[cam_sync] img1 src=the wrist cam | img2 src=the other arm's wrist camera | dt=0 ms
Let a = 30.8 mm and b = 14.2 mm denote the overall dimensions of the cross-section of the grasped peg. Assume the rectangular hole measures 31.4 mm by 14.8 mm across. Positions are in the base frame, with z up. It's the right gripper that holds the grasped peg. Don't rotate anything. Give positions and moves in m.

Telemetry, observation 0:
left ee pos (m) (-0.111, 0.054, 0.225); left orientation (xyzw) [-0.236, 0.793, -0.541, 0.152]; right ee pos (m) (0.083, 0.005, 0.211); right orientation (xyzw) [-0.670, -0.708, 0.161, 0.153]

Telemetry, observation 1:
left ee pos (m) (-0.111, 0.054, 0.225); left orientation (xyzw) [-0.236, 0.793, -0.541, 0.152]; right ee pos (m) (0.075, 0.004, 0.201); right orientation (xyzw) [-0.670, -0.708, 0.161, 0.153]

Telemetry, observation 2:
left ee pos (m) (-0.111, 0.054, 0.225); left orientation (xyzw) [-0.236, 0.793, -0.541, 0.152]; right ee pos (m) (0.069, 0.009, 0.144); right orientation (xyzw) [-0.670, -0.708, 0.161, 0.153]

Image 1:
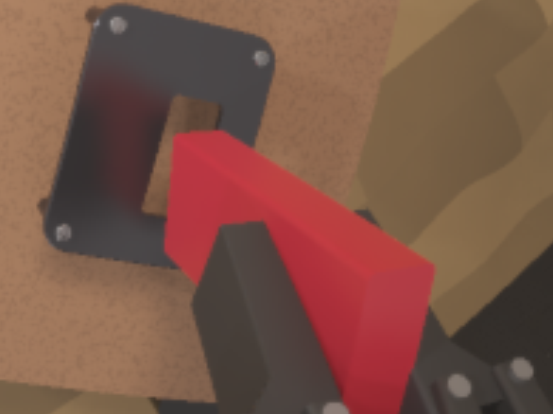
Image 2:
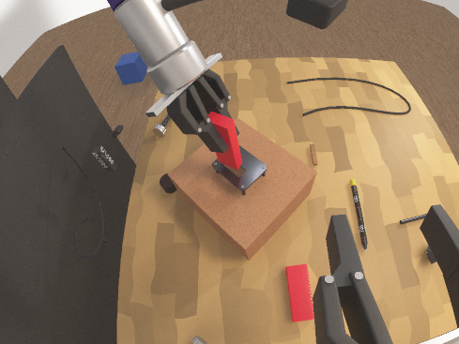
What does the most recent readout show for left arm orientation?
[-0.236, 0.793, -0.541, 0.152]
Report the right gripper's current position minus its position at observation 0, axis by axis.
(-0.014, 0.004, -0.067)
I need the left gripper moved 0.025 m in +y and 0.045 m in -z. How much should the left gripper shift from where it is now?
(0.000, 0.025, -0.045)
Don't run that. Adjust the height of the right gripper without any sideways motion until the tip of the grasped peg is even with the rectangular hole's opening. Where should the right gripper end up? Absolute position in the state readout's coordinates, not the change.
(0.069, 0.009, 0.134)
